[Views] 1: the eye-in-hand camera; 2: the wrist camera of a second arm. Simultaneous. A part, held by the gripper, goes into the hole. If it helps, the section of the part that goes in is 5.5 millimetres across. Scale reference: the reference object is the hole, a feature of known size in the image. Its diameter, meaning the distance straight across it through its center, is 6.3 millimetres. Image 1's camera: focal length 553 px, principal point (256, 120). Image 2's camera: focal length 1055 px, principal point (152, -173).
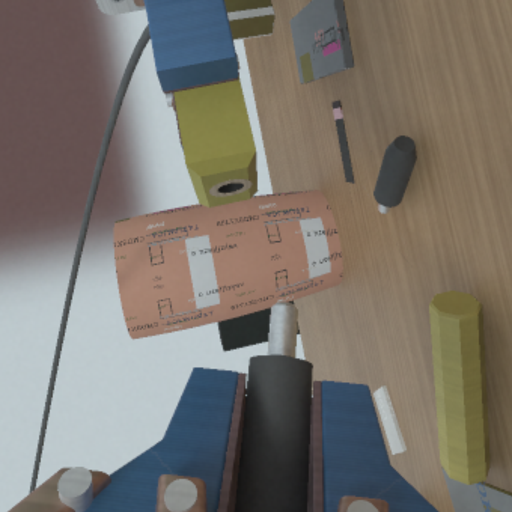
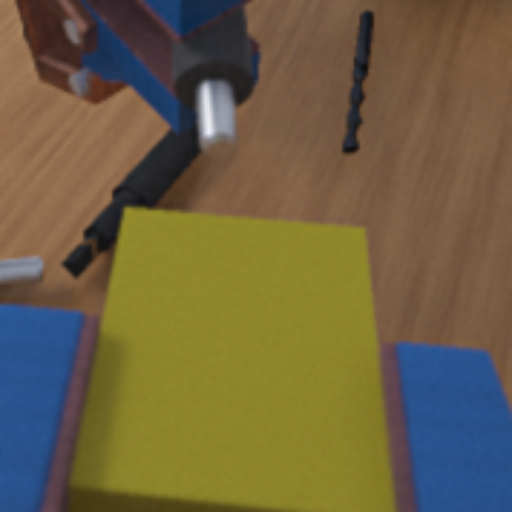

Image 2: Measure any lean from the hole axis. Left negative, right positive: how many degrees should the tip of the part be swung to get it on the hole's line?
-8.0°
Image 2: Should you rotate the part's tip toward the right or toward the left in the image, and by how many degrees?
Toward the left, 8.0°
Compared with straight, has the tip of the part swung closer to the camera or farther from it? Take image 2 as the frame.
farther
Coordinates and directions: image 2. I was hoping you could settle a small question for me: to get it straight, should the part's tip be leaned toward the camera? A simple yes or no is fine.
Yes
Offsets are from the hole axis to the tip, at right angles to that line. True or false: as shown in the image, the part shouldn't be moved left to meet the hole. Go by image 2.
True
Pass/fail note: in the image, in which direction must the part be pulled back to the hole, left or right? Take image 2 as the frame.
Right
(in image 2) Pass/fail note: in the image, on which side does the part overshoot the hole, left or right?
Left
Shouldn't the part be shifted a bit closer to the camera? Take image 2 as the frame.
Yes
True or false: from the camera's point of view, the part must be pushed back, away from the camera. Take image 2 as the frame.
False
